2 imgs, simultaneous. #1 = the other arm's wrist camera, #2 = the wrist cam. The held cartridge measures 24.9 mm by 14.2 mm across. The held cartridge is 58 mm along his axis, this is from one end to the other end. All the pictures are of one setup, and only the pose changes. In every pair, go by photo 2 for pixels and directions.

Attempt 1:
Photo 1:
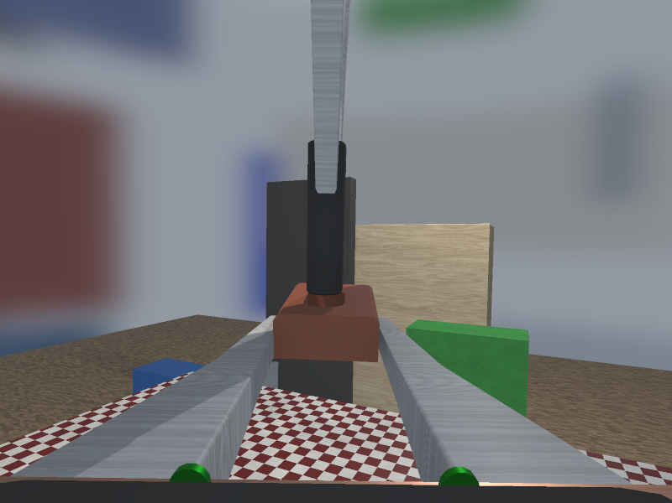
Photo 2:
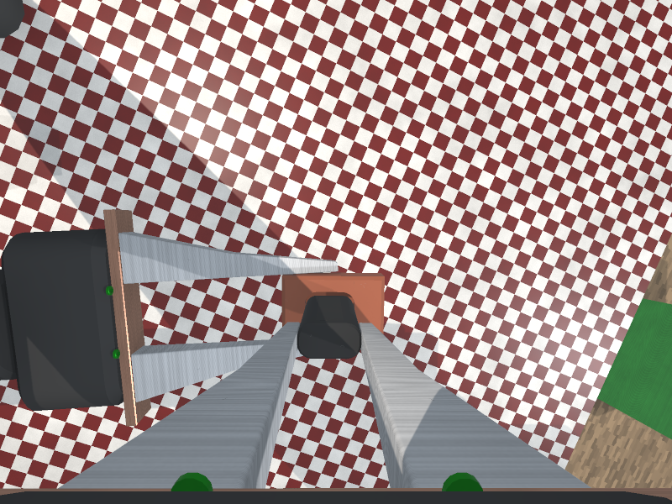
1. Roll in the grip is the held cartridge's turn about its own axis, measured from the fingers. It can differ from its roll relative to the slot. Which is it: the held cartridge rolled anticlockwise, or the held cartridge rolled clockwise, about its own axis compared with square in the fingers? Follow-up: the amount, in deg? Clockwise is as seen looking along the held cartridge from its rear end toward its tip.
0°
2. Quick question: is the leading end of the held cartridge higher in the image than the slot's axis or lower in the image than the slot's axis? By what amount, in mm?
0.0 mm
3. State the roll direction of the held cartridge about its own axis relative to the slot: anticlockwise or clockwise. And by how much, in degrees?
0°
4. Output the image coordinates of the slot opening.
x=329, y=306
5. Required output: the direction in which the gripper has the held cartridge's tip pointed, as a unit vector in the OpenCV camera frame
[-0.02, -0.10, 0.99]

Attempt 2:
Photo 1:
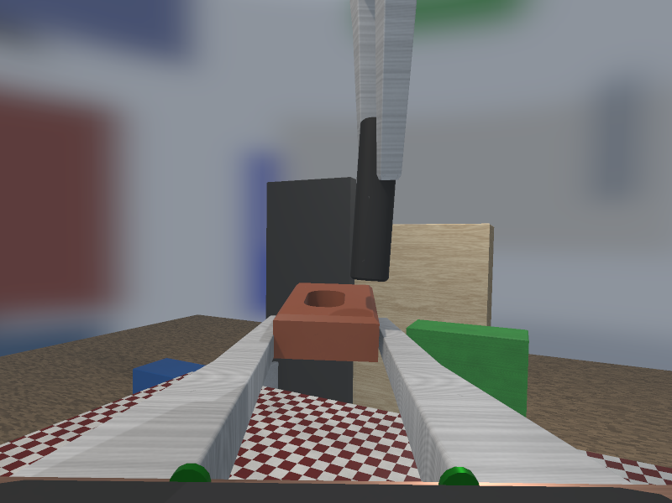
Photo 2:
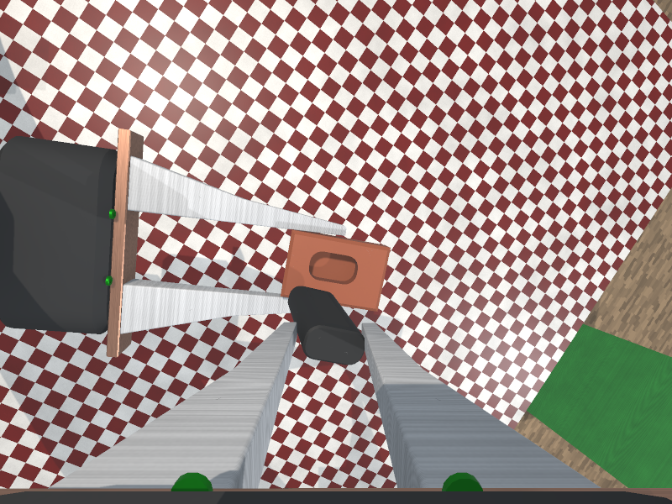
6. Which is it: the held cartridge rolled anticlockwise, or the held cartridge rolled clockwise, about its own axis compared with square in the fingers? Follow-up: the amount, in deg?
clockwise, 16°
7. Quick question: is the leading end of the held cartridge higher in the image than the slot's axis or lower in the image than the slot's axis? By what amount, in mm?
lower, 15.6 mm
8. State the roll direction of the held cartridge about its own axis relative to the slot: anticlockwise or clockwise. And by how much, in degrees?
clockwise, 5°
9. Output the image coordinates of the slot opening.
x=333, y=268
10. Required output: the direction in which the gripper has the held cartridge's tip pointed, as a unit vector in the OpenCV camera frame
[-0.22, -0.21, 0.95]
